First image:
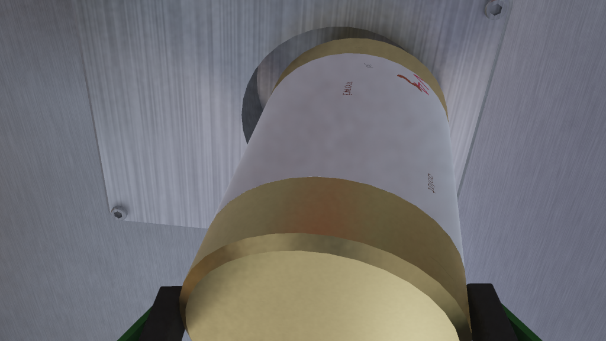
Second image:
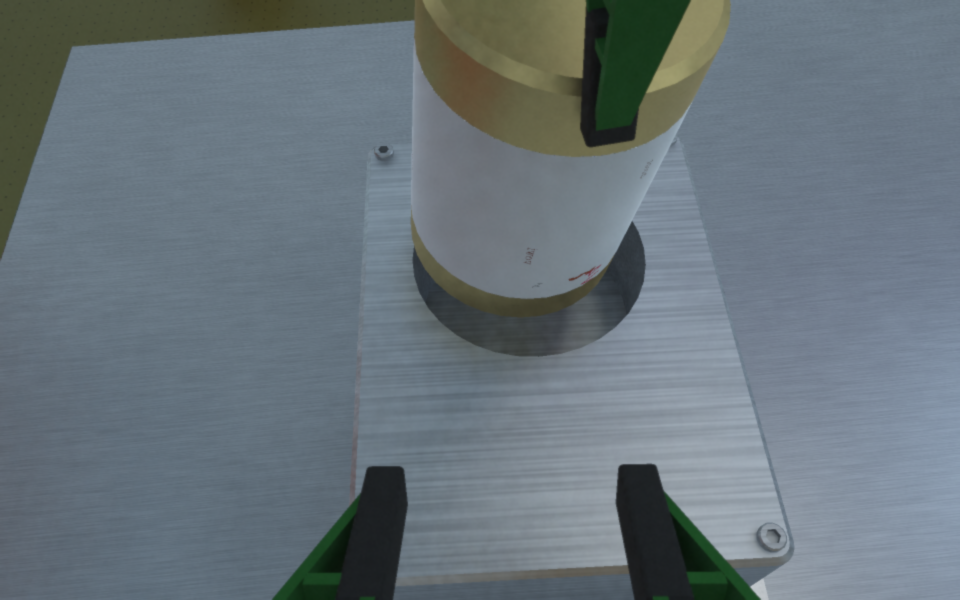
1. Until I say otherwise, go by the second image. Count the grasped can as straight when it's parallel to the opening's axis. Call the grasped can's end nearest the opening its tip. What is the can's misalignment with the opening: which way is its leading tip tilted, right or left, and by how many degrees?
Left, 7 degrees

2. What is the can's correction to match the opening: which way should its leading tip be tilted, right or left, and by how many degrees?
Right, 7 degrees

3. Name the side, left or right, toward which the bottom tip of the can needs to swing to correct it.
right

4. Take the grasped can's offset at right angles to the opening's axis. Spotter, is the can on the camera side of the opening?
No

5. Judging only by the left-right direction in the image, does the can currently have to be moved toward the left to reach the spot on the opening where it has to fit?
No

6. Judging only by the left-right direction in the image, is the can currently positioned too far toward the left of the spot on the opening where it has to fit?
Yes

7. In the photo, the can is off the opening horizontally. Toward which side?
The left side

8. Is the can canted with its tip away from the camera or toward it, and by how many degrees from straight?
Tip away from the camera, 5°
